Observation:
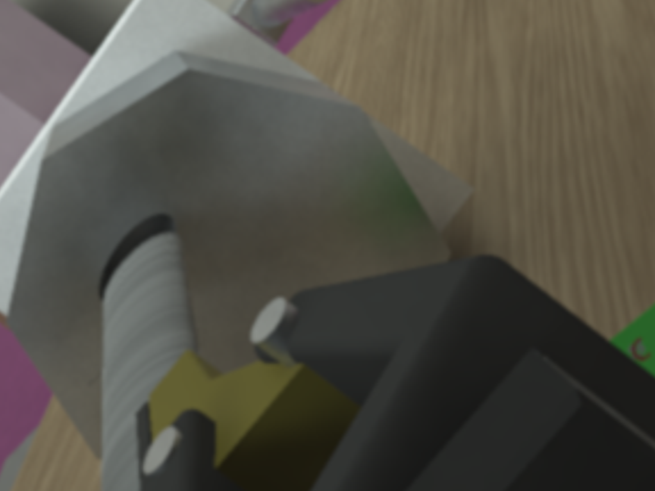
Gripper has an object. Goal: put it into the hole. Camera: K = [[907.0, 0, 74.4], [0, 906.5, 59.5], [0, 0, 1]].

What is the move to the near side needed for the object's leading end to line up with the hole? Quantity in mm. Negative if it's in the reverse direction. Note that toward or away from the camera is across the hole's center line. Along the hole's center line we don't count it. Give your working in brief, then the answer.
Tip at [142, 272], hole at [137, 260]
Gap along the axis ≈ 4.6 mm
Pushed straight in, it lands at [141, 263]
Its miss has a component of 3.4 px to the far side
Scale that way ≈ 5.49 px/mm
Offset = 3.4 / 5.49 = 0.6 mm
=> 0.6
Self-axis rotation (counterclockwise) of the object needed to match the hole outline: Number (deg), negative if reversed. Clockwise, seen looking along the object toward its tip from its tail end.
3
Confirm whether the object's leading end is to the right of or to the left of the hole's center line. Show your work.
Tip at [142, 272], hole at [137, 260]
Gap along the axis ≈ 4.6 mm
Pushed straight in, it lands at [141, 263]
Its miss has a component of 4.2 px right
Scale that way ≈ 5.66 px/mm
Offset = 4.2 / 5.66 = 0.7 mm
=> Right
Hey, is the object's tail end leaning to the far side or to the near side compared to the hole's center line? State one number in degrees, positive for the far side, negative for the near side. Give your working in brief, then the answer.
If it were straight, the object would be seen about 19° from end-on
It's seen about 30° from end-on
Its tail end leans 30 - 19 = 11° to the far side, so its tip points to the near side
=> 11
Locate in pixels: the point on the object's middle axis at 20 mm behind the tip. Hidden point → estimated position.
[147, 340]
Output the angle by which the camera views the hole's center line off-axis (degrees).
19
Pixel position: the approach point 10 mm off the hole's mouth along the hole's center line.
[139, 280]
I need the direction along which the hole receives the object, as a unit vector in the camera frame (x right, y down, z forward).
[0.04, -0.11, 0.99]
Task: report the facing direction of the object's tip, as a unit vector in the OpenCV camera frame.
[0.04, -0.29, 0.96]
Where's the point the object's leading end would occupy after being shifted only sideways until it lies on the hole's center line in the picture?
[138, 269]
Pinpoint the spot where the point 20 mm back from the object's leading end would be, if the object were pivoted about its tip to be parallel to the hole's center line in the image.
[147, 317]
